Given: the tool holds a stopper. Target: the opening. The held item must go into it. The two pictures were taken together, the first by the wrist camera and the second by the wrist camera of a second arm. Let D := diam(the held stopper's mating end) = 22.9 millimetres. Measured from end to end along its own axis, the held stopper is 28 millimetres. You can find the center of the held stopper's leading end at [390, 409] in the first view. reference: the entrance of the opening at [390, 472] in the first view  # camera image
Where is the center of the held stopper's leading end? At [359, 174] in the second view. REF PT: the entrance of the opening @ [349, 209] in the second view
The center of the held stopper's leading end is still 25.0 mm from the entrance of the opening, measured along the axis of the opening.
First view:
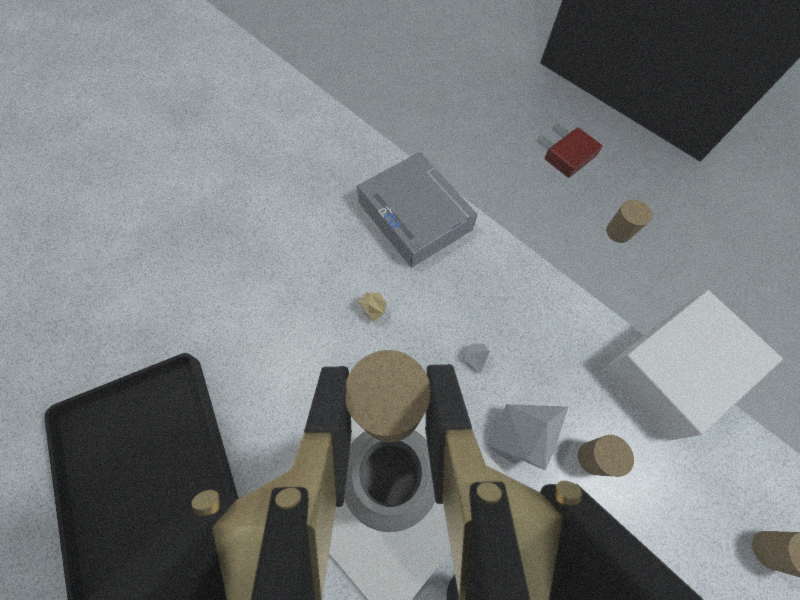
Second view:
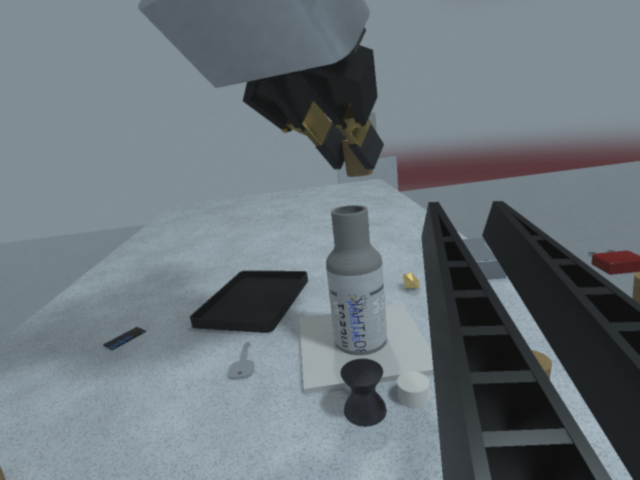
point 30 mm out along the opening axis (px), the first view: [390, 468]
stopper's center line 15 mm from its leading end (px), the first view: [388, 400]
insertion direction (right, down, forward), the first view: [-0.02, 0.40, 0.91]
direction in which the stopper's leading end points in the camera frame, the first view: [0.01, 0.42, 0.91]
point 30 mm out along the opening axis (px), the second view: [345, 172]
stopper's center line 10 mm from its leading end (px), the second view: [358, 162]
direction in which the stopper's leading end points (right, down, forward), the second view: [0.12, 0.95, 0.29]
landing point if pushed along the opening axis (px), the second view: [362, 204]
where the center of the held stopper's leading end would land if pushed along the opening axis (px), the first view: [390, 420]
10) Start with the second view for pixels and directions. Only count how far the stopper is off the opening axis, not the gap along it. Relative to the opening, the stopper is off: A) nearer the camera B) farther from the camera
B
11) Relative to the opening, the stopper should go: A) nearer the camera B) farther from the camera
A
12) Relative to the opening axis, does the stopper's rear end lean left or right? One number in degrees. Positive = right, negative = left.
-1
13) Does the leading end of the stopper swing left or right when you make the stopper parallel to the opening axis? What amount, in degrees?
1° left
